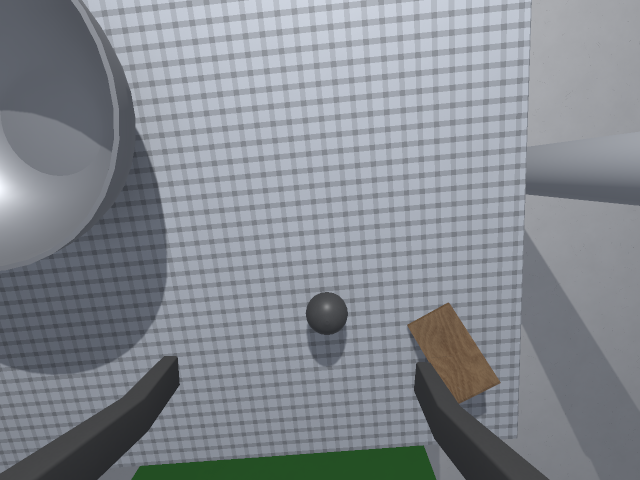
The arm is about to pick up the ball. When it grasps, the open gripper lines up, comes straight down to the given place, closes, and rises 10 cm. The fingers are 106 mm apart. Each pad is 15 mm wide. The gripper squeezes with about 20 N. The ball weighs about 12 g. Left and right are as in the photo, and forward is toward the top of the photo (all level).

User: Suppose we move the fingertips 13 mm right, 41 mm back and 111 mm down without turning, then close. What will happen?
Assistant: It slips out as the fingers close.

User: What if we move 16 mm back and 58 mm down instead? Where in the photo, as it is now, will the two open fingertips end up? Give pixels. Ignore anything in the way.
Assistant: (221, 338) and (387, 342)

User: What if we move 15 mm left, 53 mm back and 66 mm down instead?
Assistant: (206, 382) and (361, 386)

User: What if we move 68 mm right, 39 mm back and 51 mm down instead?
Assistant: (327, 377) and (496, 381)

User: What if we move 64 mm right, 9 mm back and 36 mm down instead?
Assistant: (322, 347) and (510, 352)
